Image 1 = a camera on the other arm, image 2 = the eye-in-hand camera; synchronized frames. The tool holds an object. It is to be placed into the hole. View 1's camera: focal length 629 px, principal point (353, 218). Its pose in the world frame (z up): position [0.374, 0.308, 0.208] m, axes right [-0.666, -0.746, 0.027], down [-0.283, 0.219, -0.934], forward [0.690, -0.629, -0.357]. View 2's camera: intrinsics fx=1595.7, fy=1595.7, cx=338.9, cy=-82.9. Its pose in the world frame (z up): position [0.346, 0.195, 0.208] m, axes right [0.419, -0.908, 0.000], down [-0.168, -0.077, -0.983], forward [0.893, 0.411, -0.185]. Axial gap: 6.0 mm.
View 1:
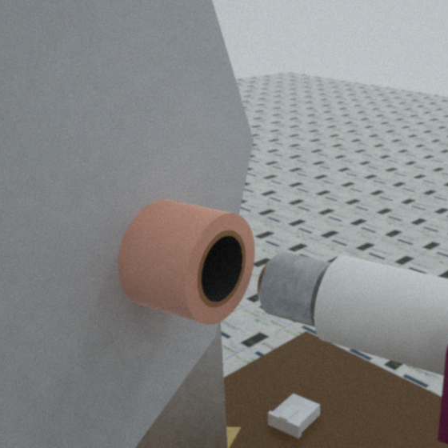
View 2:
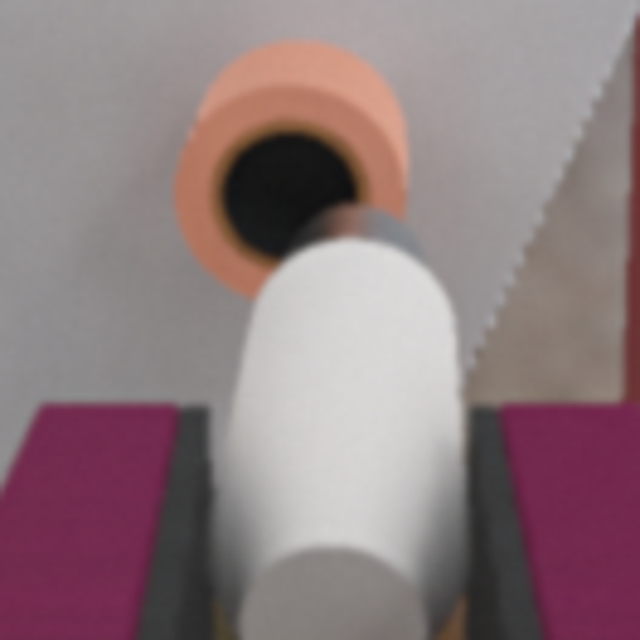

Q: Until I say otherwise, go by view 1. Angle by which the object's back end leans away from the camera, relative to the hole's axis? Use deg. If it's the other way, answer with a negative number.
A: 0

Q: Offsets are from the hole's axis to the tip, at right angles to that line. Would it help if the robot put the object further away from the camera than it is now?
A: No

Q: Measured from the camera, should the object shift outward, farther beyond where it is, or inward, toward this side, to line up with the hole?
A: Inward

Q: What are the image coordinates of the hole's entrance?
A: (222, 268)

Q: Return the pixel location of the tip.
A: (269, 280)

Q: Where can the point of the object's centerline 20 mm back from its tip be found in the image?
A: (365, 305)

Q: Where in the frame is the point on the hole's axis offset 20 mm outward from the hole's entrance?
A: (319, 293)

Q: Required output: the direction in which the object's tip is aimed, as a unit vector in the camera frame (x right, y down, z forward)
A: [-0.90, -0.18, 0.40]

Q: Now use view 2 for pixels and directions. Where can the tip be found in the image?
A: (357, 263)

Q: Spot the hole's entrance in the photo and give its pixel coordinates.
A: (290, 196)

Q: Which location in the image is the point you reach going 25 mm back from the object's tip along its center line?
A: (347, 406)

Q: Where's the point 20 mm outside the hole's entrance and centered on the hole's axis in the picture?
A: (273, 289)

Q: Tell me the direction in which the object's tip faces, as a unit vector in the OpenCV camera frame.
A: [0.04, -0.19, 0.98]

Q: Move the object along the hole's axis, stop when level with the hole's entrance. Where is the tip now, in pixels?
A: (359, 237)

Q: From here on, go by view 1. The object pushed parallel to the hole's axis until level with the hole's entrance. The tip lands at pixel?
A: (243, 274)

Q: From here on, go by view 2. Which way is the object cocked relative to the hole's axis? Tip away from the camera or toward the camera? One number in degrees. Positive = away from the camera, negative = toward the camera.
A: 0
